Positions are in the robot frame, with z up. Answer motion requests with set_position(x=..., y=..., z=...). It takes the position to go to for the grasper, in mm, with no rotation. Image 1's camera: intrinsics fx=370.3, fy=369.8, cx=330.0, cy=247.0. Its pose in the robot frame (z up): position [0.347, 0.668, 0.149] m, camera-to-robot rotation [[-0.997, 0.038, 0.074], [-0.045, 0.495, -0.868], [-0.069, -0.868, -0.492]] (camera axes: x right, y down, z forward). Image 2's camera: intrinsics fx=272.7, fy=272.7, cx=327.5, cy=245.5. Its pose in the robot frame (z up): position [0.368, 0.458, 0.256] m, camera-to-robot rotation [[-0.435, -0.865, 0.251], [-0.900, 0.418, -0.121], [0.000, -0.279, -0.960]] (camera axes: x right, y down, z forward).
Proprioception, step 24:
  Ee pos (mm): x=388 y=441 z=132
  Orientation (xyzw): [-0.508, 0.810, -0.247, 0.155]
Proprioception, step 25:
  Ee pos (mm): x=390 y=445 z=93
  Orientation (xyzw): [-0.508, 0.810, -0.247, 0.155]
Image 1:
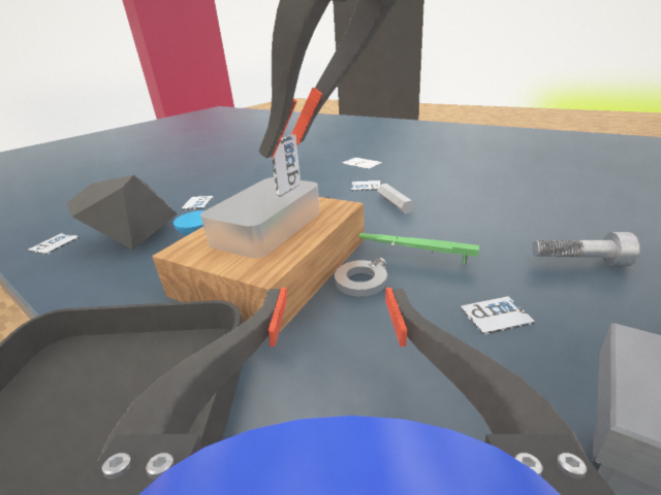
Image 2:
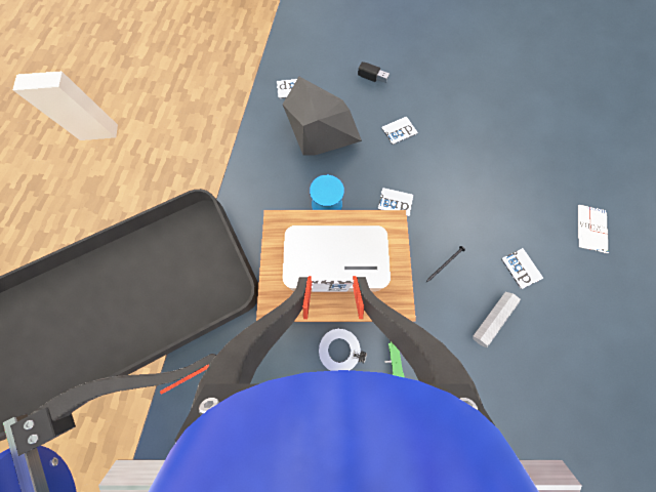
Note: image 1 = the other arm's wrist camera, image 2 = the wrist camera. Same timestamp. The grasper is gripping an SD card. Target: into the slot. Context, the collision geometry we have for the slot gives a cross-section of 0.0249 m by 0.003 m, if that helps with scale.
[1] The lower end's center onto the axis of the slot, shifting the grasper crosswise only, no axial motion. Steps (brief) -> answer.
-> Now at x=390 y=445 z=93
Move by x=6 y=-29 z=0
x: 390 + 6 = 396
y: 445 - 29 = 416
z: 93 + 0 = 93
Answer: set_position(x=396, y=416, z=93)

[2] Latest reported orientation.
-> [-0.508, 0.810, -0.247, 0.155]

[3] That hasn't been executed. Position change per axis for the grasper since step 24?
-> x=2 y=4 z=-39
